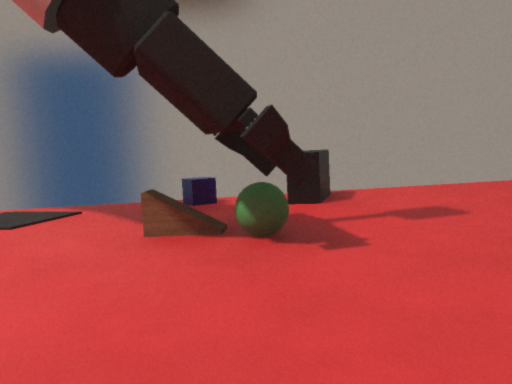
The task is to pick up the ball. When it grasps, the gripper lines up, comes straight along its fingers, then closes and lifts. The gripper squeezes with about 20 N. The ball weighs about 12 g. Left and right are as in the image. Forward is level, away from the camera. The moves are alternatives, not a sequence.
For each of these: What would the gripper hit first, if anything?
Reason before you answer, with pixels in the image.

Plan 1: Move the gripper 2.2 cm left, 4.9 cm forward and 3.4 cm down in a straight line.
Path of the gripper's tip: [288, 171] to [255, 216]
Height above the table: 4.0 cm to 0.6 cm
After 3.5 cm, a finger hits the ball at [271, 210].
Answer: The ball

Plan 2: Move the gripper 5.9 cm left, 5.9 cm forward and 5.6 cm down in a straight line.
Path of the gripper's tip: [288, 171] to [206, 246]
Height above the table: 4.0 cm to -1.6 cm
After 4.0 cm, a finger hits the ball at [264, 211].
Answer: The ball
